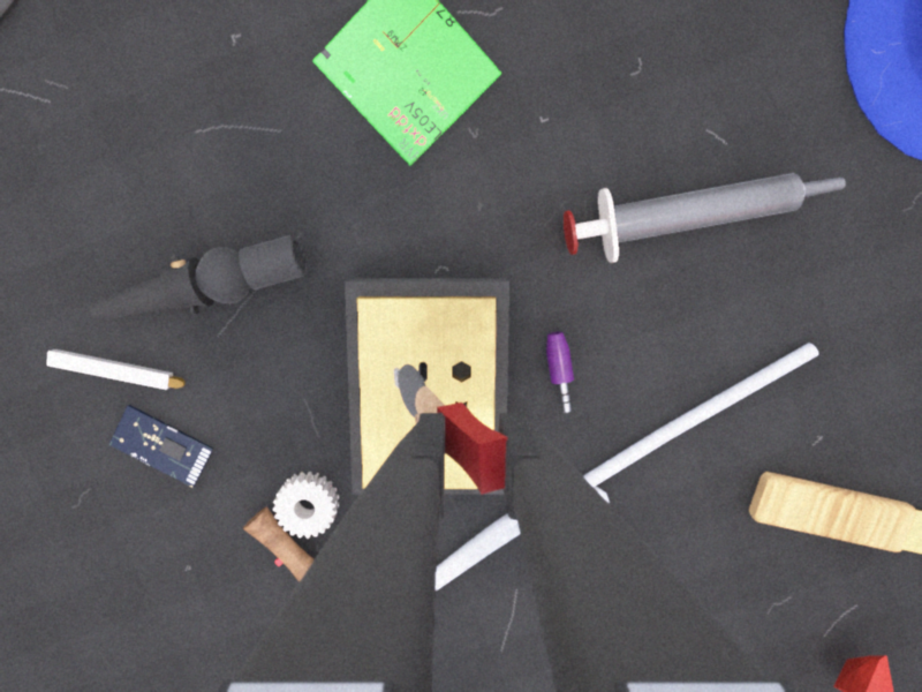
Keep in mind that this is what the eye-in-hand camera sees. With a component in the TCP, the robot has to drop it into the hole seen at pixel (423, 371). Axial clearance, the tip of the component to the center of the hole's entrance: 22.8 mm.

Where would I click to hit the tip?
(396, 376)
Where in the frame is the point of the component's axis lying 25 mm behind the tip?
(419, 397)
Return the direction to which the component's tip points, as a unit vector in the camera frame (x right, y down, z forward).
[-0.37, -0.21, 0.91]
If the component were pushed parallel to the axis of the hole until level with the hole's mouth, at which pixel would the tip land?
(402, 362)
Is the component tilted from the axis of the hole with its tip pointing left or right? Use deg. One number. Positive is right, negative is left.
-21
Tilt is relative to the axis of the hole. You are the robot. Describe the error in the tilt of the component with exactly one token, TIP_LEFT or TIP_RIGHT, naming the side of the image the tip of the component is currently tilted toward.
TIP_LEFT
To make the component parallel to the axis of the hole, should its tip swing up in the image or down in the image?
Down
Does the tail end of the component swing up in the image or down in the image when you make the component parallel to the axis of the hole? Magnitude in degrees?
2° up
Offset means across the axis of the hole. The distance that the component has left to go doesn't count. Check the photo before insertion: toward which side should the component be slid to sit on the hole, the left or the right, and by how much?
The right, 7.9 mm
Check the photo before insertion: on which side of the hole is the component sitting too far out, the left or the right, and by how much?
The left, 7.9 mm
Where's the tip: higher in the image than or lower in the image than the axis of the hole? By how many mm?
3.7 mm higher
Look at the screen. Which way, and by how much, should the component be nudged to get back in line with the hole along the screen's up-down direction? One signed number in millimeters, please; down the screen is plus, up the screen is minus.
+3.7 mm
